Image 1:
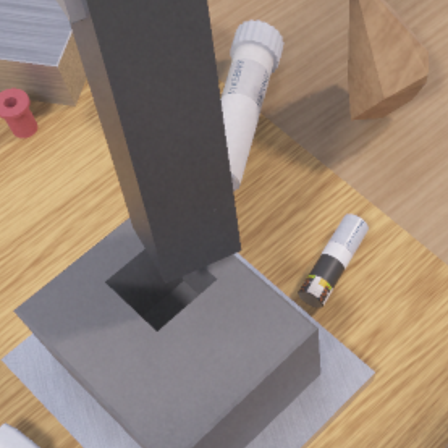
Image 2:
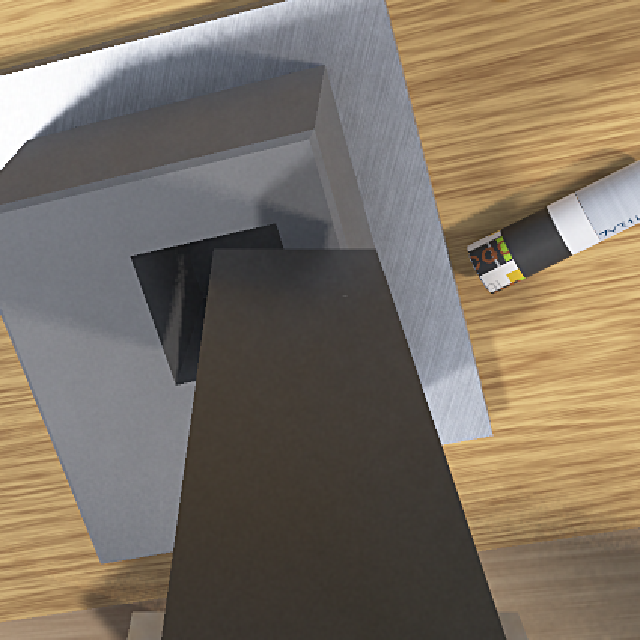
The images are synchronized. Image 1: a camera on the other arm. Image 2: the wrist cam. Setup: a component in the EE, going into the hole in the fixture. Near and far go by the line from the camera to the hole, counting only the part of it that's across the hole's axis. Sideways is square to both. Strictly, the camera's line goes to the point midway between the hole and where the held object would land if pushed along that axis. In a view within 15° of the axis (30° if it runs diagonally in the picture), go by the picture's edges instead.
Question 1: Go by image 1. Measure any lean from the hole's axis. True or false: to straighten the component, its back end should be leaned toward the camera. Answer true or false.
true
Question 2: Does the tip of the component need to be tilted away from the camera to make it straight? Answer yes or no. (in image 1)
yes
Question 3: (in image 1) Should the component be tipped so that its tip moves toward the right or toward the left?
Its tip should move toward the right.
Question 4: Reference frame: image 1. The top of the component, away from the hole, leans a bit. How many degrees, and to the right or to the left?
5° to the right
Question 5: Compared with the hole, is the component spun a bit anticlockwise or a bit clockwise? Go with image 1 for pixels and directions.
clockwise
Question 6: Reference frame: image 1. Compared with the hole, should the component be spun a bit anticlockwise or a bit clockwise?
anticlockwise
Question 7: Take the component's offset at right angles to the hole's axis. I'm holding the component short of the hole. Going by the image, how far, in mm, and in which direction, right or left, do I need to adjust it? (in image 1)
16 mm, left
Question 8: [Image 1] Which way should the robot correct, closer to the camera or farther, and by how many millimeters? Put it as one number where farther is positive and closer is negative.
-6 mm
